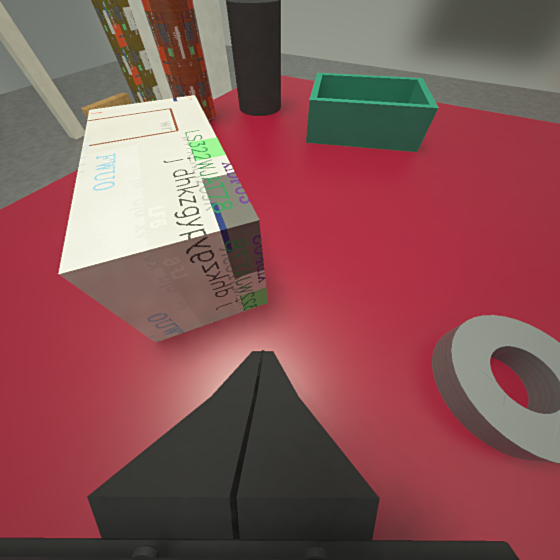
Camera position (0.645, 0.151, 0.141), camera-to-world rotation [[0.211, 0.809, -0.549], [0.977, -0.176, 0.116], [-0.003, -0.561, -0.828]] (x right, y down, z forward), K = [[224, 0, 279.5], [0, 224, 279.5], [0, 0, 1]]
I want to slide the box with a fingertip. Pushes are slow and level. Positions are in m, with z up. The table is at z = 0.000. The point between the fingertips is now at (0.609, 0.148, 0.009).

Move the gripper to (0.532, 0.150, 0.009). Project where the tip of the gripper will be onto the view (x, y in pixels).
(248, 256)

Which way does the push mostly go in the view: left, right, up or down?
up

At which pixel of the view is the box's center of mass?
(177, 204)

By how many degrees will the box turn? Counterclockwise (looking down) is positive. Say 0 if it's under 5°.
13

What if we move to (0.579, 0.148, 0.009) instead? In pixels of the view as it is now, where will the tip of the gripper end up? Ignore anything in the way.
(255, 311)

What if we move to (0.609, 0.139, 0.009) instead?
(246, 361)

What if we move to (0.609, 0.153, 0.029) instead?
(269, 345)
